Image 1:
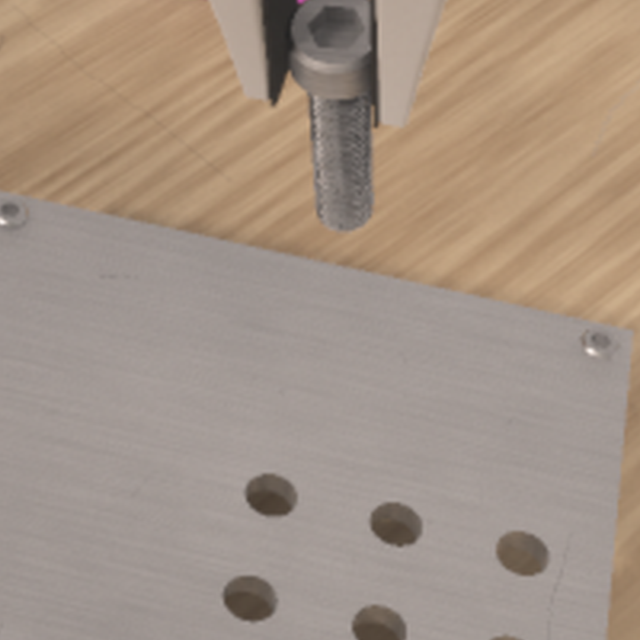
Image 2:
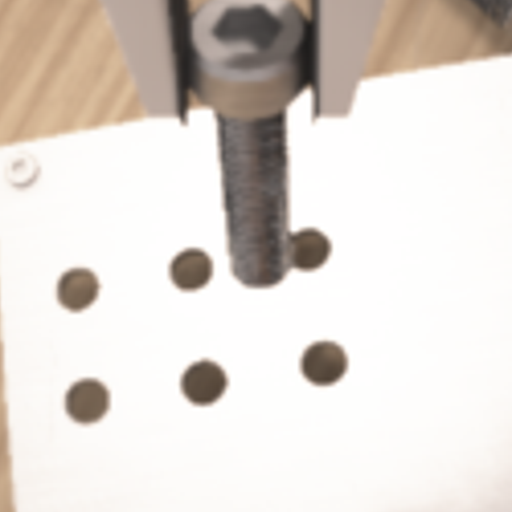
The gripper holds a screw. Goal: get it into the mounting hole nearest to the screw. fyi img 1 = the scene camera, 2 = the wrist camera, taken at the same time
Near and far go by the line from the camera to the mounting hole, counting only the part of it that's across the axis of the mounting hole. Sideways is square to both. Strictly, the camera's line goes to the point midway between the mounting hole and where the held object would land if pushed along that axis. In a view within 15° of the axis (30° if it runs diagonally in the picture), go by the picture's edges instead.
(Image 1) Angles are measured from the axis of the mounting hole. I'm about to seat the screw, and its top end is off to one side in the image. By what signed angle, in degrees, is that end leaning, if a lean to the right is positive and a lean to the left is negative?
-9°
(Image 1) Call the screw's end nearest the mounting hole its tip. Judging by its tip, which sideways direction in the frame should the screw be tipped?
Left
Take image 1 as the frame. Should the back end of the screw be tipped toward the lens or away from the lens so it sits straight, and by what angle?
Away from the lens, 13°
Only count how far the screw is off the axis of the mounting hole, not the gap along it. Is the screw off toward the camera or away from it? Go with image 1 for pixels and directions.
away
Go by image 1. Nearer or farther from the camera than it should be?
farther
